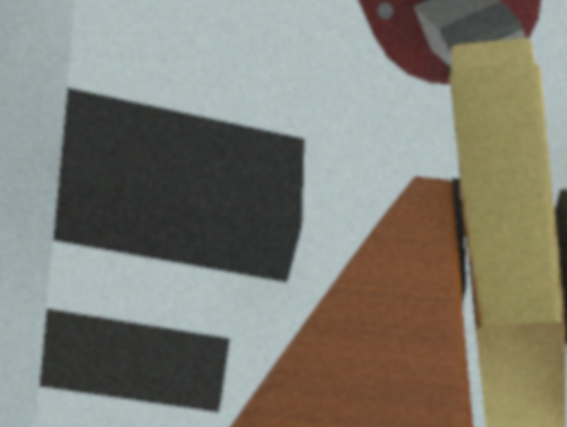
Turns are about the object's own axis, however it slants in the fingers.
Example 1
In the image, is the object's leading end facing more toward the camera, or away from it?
away
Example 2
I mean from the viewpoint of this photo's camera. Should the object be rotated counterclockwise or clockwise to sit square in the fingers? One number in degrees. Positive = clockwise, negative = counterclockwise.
13
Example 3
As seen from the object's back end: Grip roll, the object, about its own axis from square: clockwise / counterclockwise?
counterclockwise
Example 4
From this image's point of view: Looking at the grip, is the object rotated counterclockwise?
yes
